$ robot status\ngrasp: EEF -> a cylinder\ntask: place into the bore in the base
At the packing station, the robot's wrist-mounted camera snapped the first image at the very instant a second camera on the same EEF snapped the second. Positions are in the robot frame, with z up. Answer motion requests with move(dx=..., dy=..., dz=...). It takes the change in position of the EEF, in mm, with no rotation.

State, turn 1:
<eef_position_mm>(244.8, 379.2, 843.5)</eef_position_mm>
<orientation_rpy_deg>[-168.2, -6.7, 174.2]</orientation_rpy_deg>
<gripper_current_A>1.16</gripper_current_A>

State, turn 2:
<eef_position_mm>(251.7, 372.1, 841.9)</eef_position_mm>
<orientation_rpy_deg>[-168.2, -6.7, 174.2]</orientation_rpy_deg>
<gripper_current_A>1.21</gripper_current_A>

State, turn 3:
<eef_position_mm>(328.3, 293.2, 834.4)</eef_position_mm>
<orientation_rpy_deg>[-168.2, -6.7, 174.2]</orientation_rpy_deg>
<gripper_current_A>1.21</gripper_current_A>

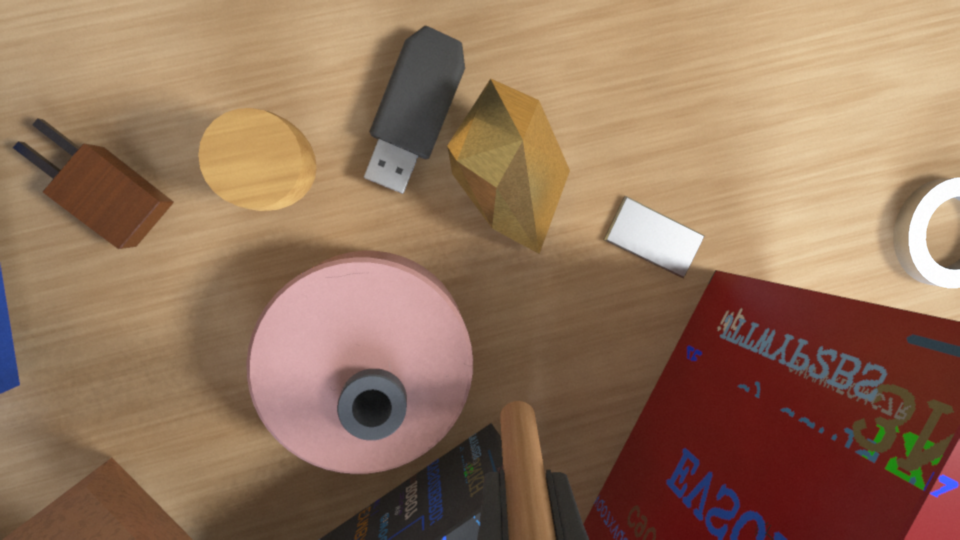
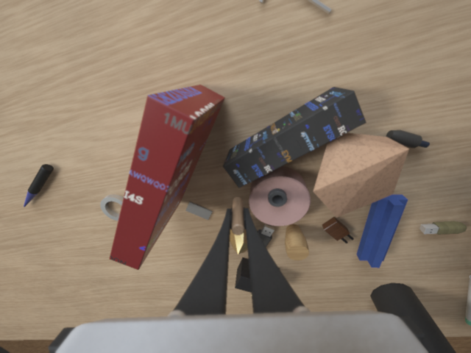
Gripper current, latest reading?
1.21 A

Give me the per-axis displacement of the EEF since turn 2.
(76.6, -78.9, -7.5)
